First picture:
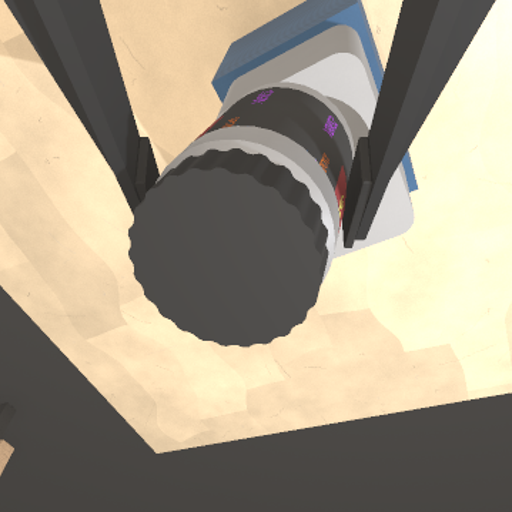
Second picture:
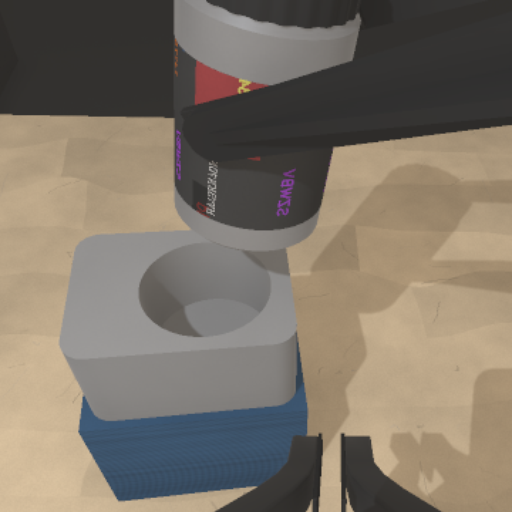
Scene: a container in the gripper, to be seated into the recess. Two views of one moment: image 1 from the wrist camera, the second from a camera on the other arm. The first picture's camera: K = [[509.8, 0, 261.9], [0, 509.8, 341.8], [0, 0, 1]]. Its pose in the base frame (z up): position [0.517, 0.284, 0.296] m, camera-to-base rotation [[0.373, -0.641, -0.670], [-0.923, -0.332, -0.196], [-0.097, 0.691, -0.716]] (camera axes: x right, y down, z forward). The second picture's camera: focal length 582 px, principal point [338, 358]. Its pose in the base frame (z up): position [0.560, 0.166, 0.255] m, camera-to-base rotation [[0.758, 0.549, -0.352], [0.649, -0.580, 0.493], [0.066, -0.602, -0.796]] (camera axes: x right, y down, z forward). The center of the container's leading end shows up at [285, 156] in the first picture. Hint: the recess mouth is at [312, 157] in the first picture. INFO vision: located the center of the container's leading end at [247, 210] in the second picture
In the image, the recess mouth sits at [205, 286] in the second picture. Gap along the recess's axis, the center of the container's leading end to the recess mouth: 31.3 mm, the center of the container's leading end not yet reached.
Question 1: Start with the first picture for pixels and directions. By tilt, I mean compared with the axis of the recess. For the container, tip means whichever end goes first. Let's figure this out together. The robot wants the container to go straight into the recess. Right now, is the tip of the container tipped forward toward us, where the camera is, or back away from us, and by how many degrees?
Back away from us, 6 degrees.
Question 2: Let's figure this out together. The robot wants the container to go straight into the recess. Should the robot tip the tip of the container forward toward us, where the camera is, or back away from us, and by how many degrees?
Forward toward us, 6 degrees.
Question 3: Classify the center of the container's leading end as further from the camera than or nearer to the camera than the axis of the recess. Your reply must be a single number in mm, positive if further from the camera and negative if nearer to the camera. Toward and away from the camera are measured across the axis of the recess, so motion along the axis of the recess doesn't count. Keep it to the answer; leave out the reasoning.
-13.5
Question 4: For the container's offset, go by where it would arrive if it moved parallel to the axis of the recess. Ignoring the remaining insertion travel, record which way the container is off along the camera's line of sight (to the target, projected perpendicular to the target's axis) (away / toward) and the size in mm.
Toward, 13.5 mm
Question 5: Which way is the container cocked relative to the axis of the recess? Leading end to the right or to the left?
right
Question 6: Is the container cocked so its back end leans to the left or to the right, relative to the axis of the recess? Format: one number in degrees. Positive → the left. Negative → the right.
7
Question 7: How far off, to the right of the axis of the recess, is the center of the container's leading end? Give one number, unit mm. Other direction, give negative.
-9.6
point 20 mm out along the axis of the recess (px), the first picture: [311, 181]
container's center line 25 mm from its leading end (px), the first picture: [269, 184]
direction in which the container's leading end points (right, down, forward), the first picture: [0.21, -0.60, 0.77]
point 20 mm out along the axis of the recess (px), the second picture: [198, 243]
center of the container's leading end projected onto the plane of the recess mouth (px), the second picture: [252, 280]
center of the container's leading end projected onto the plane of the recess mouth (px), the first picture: [291, 120]
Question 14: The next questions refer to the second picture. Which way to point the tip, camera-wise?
Away from the camera.
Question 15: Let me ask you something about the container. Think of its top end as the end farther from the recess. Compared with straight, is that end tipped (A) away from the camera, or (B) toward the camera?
A
